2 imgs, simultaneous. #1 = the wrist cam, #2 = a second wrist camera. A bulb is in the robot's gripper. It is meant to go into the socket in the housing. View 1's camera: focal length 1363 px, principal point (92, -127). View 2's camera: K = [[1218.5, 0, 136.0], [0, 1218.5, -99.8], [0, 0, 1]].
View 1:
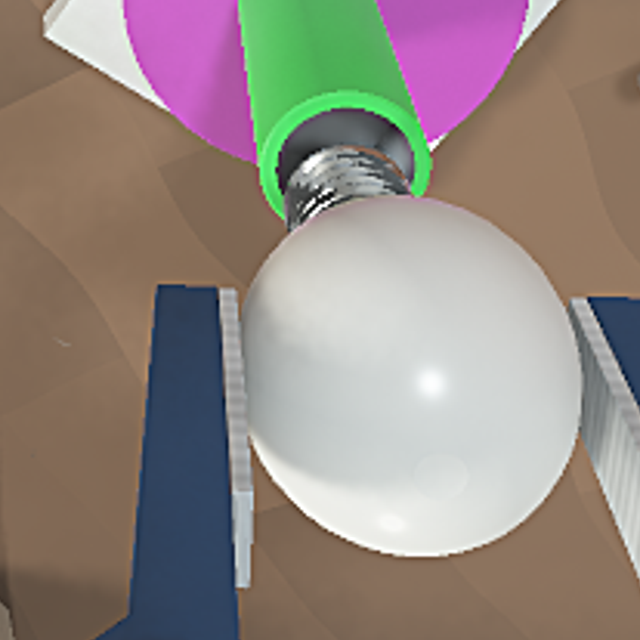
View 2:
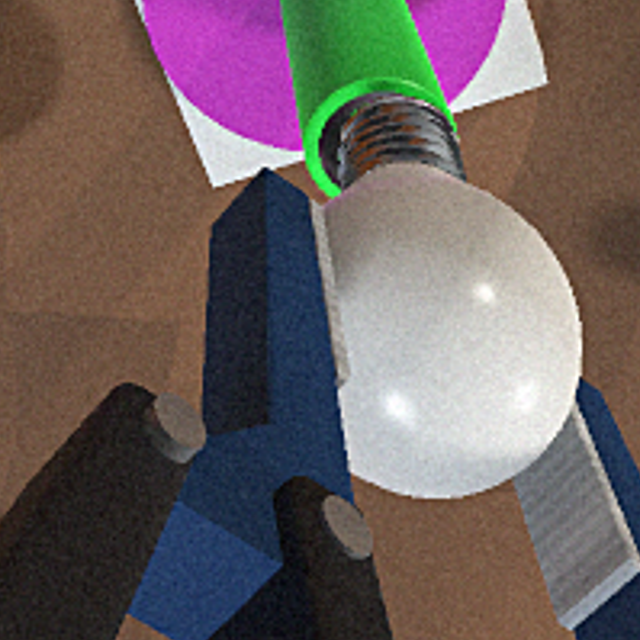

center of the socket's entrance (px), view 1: (345, 169)
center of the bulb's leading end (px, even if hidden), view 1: (346, 201)
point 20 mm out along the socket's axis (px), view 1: (367, 258)
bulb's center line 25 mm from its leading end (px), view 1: (381, 302)
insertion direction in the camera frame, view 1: [0.05, -0.32, 0.95]
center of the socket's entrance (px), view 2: (380, 147)
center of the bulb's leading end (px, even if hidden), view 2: (397, 142)
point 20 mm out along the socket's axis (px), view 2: (402, 225)
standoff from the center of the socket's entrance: 2.9 mm
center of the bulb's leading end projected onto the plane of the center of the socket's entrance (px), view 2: (394, 132)
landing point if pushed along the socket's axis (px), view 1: (343, 189)
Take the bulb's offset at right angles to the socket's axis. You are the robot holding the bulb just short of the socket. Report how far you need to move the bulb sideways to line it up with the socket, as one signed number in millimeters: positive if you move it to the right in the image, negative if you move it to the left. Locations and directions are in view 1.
+0.8 mm
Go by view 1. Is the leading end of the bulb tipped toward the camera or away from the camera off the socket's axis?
away
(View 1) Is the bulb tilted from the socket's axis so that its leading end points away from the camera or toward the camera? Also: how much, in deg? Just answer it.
away, 5°
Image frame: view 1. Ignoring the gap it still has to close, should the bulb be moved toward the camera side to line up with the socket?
Yes
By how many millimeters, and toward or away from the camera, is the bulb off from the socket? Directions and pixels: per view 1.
2.9 mm away from the camera.
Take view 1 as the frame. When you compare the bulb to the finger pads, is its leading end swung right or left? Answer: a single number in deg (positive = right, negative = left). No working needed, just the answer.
-1
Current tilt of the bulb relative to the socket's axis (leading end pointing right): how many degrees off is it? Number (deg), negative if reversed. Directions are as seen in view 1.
-3
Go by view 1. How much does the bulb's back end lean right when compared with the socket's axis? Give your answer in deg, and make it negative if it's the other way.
3
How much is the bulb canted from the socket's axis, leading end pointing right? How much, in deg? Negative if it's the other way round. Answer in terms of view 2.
6
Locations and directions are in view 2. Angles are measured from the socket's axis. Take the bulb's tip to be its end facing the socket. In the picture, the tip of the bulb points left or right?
right
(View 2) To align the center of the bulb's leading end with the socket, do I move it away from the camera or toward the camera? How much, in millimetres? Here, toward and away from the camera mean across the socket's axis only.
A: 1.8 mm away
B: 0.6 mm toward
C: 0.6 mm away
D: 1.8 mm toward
A
